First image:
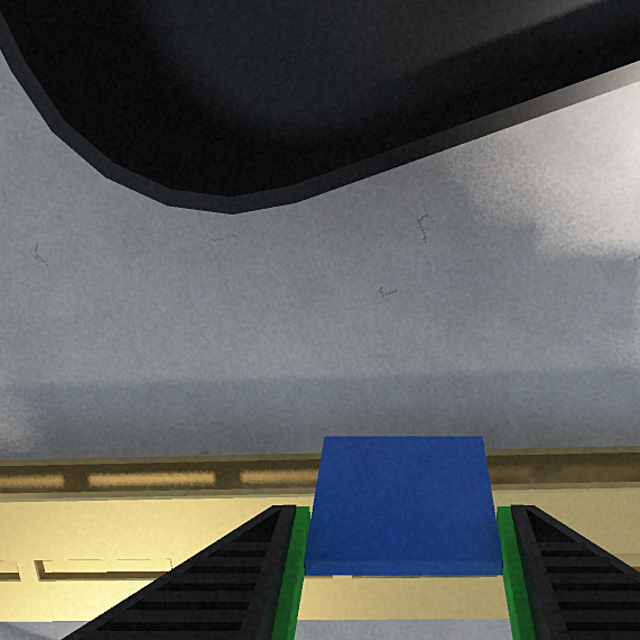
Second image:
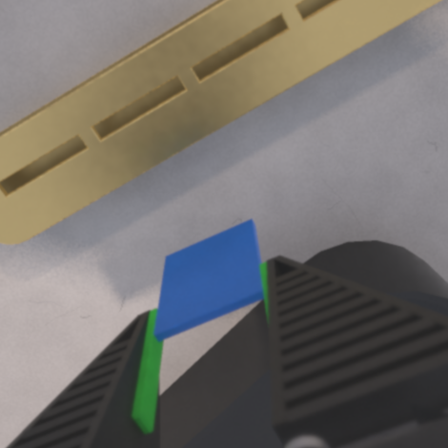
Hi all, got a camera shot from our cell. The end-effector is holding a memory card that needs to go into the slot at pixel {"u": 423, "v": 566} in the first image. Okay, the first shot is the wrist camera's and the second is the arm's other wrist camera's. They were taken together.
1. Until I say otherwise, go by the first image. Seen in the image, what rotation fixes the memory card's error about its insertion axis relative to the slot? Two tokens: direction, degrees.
anticlockwise 4

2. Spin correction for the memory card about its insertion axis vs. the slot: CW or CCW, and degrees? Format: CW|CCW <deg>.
CCW 4

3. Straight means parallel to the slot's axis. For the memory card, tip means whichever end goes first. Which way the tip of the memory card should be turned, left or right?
It should be turned to the right.

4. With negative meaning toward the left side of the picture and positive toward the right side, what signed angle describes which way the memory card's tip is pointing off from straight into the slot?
-4°

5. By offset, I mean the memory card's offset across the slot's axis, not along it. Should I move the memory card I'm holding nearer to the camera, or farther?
I should move it farther.

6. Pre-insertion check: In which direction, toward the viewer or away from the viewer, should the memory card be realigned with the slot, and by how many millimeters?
Away from the viewer, 34.2 mm

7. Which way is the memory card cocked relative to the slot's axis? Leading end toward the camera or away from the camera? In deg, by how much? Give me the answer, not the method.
0°
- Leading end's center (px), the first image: (403, 441)
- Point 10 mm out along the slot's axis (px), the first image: (419, 602)
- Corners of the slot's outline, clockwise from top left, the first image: (351, 558), (494, 556), (495, 575), (353, 577)
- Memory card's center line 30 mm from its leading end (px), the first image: (403, 559)
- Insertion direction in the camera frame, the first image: [0.08, -0.36, 0.93]
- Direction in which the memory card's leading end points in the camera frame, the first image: [0.00, -0.36, 0.93]
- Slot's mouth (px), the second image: (138, 109)
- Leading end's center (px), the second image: (210, 240)
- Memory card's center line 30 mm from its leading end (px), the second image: (209, 310)
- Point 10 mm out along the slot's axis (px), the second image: (136, 118)
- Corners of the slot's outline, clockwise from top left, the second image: (91, 127), (177, 76), (186, 90), (100, 141)
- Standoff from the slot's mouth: 16.6 mm
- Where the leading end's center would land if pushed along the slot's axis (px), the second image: (206, 214)
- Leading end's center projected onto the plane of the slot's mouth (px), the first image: (410, 394)
